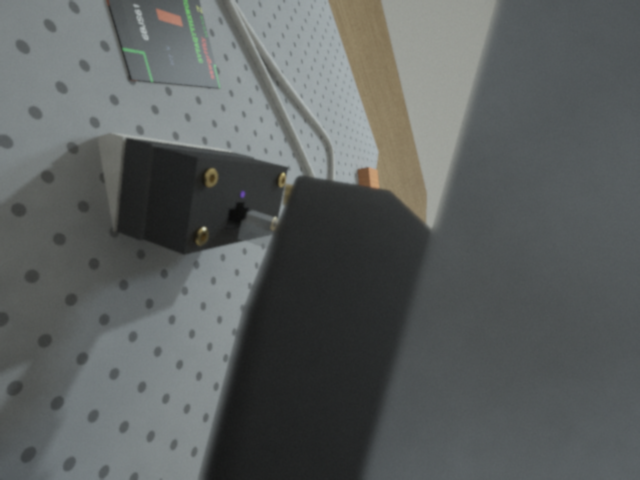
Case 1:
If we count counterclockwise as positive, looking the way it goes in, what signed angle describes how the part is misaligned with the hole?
6°

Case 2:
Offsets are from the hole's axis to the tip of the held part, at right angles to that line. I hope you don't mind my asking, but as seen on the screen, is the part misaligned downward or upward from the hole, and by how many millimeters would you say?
Downward, 1.8 mm

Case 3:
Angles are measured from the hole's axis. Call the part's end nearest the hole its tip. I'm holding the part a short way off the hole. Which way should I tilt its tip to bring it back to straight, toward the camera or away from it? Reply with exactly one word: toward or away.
away

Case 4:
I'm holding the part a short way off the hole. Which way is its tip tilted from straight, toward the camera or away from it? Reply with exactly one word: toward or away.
toward

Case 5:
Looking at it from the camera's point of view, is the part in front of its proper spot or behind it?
behind

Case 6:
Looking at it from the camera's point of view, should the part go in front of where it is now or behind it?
front
